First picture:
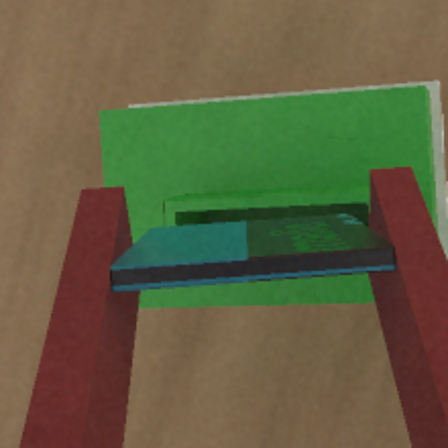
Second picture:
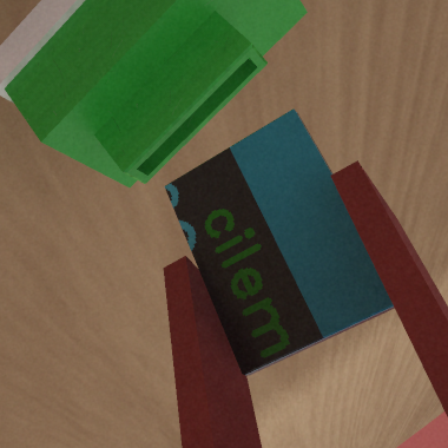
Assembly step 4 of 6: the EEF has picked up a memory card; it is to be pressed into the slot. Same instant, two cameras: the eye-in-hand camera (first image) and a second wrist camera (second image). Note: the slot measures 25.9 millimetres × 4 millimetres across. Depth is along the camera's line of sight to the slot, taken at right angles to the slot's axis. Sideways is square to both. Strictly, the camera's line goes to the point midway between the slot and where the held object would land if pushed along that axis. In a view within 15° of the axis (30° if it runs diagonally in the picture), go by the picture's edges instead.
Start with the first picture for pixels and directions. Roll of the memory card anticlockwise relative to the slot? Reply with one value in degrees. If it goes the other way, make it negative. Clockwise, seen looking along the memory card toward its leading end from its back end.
0.1
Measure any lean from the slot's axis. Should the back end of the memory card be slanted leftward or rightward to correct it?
It should be slanted leftward.
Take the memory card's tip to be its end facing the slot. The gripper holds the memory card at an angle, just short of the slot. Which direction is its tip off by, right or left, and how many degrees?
Left, 14.8 degrees
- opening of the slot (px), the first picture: (269, 222)
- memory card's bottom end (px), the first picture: (251, 229)
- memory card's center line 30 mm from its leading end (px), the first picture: (253, 266)
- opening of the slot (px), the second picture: (196, 118)
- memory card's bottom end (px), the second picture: (228, 150)
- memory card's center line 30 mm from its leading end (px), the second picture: (315, 326)
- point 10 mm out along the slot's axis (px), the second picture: (233, 158)
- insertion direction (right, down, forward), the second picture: [-0.50, -0.65, 0.57]
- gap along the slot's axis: 8 mm
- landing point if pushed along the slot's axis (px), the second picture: (198, 117)
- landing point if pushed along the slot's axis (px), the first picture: (267, 222)
